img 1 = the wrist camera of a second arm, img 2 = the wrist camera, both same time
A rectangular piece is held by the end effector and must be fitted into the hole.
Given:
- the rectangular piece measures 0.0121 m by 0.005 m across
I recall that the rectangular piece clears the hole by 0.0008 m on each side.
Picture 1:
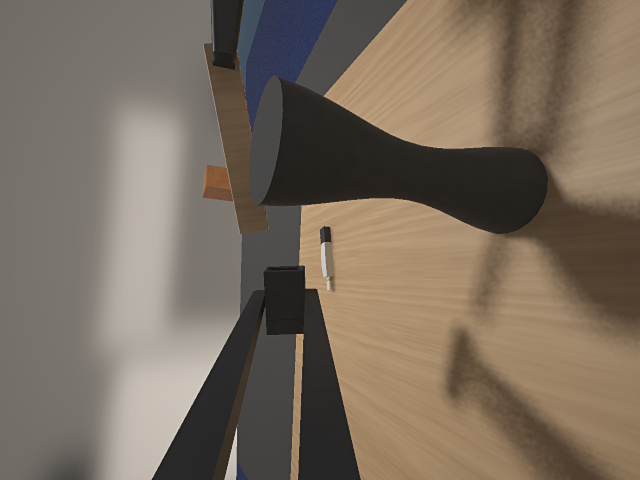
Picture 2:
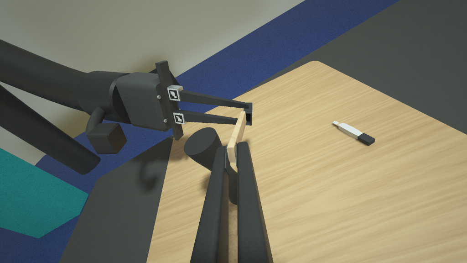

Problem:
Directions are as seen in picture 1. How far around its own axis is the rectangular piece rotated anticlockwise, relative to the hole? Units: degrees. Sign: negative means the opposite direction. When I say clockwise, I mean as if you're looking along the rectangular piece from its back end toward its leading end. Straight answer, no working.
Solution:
8

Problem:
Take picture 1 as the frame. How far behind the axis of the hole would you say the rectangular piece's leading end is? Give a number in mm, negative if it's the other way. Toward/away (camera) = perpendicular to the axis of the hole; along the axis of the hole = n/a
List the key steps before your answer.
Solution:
Picture 1: leading end at [254, 230], hole at [284, 268]
Picture 2: leading end at [243, 116], hole at [247, 119]
Let g be the gap along the axis, d the offset away from picture 1's camera, and s the offset to the right in picture 1
s ≈ -12.3 mm
In picture 1 it looks 16.3 mm out along the axis: 0.98 g + 0.21 d + 0.01 s = 16.3
In picture 2 it looks -4.3 mm across the axis (right is positive): 0.99 d + 0.17 s = -4.3
Solving: g = 17.2 mm, d = -2.2 mm
Answer: -2.2

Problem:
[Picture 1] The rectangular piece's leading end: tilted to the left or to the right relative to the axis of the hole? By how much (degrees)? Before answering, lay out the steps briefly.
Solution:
Leading end at [254, 230]
50 mm back along its center line: [231, 106]
If it were straight, that would be at [247, 107]
The difference has a component of 16.1 px to the left
At about 2.58 px/mm, that's 16.1 / 2.58 = 6.2 mm
Its back end leans asin(6.2 / 50) = 7° that way, so its leading end points to the right
Answer: 7 degrees right

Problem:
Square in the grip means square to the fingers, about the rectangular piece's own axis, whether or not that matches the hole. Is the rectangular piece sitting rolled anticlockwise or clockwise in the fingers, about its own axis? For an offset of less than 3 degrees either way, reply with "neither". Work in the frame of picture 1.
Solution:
Clockwise

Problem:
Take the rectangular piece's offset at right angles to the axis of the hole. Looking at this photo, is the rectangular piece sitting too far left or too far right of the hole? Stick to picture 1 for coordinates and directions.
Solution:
It's sitting too far left.

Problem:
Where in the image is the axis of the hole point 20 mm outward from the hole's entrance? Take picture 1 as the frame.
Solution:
[283, 222]

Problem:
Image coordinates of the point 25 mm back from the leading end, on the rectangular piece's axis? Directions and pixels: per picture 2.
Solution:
[240, 126]

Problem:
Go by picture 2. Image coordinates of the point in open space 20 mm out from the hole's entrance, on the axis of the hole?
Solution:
[246, 128]

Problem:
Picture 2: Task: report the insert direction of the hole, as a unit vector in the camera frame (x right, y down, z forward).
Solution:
[0.10, -0.56, 0.82]

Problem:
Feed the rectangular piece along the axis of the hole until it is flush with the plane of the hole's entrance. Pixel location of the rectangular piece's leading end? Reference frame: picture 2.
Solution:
[244, 109]

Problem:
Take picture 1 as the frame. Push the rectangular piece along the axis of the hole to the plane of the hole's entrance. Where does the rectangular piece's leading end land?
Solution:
[256, 271]

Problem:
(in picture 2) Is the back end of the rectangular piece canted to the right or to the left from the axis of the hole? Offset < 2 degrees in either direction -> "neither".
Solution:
Left

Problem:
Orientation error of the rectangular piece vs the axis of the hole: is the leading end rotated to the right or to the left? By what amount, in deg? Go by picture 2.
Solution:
4 degrees right
